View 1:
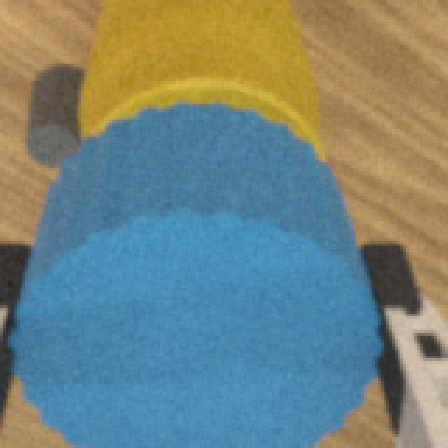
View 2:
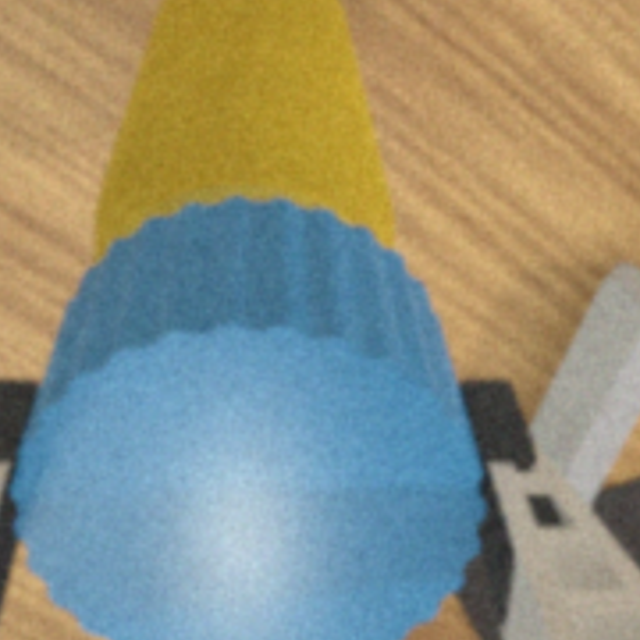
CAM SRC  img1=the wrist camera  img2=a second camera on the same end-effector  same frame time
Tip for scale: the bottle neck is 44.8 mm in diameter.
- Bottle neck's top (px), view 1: (202, 191)
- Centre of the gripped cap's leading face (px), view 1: (194, 231)
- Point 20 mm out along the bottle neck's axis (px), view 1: (205, 276)
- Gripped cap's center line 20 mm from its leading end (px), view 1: (196, 328)
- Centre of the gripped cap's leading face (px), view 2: (250, 365)
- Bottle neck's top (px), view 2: (240, 328)
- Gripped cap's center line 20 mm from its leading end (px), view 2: (248, 483)
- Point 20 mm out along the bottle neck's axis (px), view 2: (237, 431)
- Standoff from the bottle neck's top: 9.0 mm
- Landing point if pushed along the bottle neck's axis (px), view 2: (251, 322)
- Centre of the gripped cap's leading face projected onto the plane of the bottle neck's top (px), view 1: (193, 196)

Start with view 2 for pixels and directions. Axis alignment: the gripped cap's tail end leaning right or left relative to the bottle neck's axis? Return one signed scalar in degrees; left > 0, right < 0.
0.0

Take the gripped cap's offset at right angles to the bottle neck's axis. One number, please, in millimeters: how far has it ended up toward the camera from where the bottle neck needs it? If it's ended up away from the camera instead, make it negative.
+1.0 mm

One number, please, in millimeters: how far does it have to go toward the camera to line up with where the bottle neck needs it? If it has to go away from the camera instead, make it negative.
-1.0 mm

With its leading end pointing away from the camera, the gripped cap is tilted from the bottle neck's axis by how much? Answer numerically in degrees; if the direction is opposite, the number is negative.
-0.1

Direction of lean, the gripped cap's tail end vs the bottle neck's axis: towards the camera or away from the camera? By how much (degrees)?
Away, 0.1°
